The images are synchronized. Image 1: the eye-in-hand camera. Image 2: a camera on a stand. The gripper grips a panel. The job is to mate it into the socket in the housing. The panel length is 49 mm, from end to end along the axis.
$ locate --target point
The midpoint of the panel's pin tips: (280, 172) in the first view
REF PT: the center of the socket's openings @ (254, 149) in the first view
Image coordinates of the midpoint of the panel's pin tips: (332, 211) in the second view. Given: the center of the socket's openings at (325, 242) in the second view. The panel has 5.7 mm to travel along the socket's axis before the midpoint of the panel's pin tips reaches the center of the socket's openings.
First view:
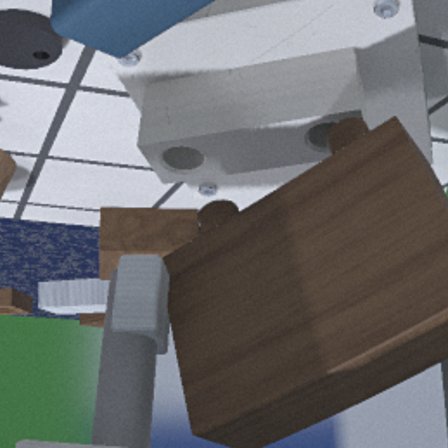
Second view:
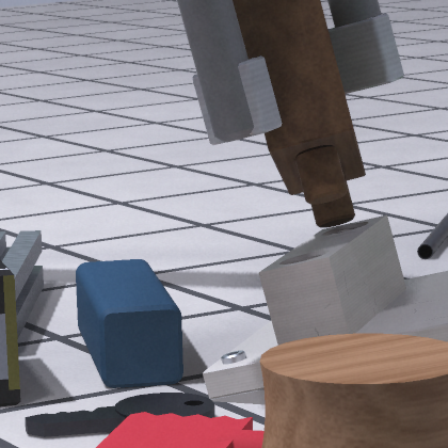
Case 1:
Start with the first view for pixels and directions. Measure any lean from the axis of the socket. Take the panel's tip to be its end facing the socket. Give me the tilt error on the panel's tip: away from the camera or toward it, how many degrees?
Away from the camera, 8°
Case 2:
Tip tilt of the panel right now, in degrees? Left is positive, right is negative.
+14°
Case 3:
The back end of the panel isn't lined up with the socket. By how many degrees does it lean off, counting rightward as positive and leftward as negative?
+14°
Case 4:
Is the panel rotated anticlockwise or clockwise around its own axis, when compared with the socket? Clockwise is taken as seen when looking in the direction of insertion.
anticlockwise
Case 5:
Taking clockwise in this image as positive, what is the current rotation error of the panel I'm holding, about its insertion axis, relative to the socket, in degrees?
-17°
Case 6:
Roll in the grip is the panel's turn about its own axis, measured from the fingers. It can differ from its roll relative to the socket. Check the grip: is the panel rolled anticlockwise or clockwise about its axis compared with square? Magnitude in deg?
anticlockwise, 29°
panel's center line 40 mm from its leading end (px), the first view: (338, 338)
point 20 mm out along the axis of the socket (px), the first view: (253, 232)
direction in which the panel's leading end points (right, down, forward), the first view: [-0.21, -0.67, 0.71]
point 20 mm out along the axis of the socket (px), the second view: (301, 152)
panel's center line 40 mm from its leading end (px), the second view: (287, 37)
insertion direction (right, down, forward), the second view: [0.27, 0.96, 0.11]
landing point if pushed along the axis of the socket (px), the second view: (338, 236)
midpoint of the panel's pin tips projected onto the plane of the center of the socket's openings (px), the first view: (279, 150)
